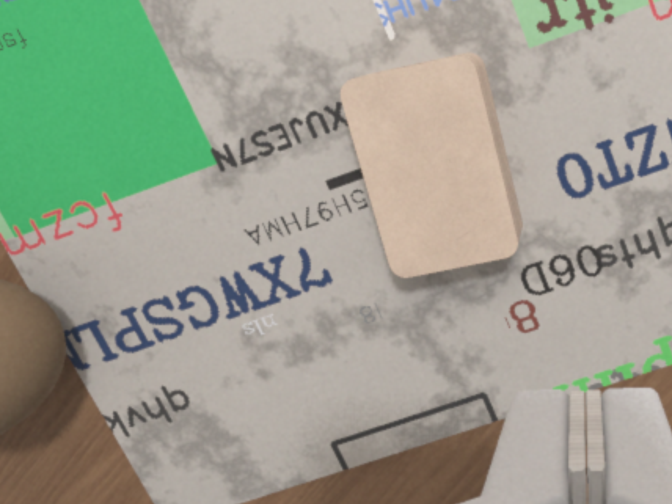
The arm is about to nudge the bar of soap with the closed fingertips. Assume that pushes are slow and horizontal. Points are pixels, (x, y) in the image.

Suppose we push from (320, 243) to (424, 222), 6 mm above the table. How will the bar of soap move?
It slides, and turns counterclockwise by about 25° (seen from above).
